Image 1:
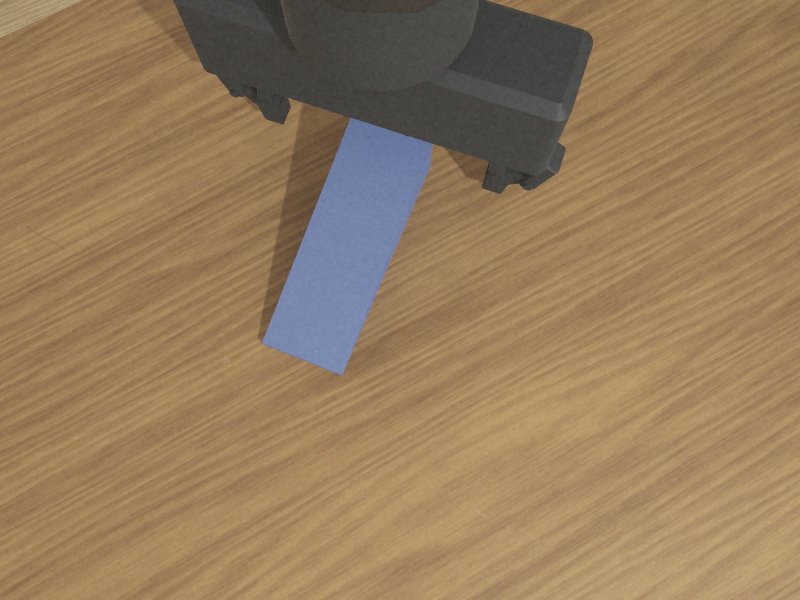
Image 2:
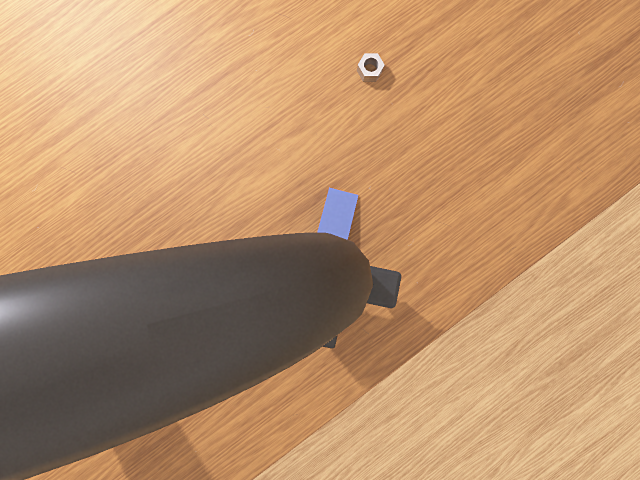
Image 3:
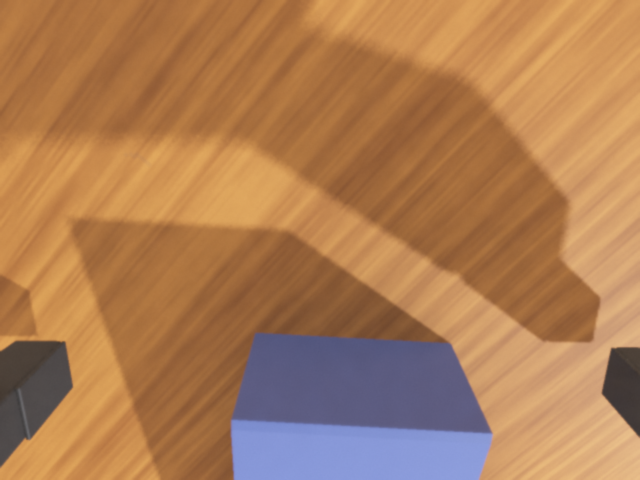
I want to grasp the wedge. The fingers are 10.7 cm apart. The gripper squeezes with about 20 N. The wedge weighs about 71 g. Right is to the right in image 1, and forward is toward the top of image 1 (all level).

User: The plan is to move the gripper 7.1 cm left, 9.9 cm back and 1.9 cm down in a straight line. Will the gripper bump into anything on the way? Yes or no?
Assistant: Yes
